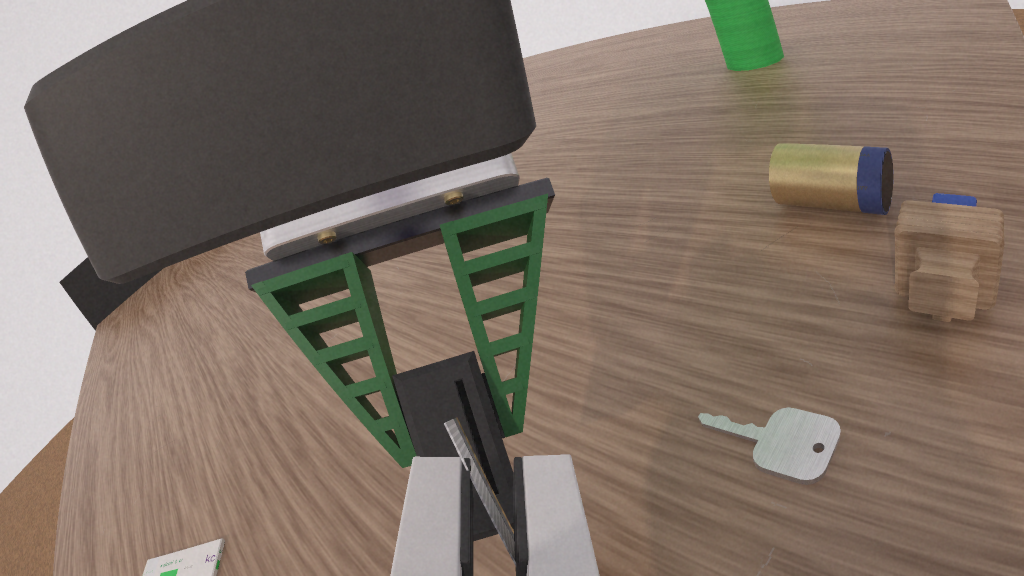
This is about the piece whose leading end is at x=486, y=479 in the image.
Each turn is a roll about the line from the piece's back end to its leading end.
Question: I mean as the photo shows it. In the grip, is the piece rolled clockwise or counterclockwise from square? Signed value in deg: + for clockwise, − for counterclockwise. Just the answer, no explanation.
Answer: -25

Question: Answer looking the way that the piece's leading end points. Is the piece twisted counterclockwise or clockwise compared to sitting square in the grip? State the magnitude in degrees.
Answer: 25° counterclockwise

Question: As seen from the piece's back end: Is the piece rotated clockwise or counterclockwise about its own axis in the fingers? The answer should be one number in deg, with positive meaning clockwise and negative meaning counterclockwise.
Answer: -25
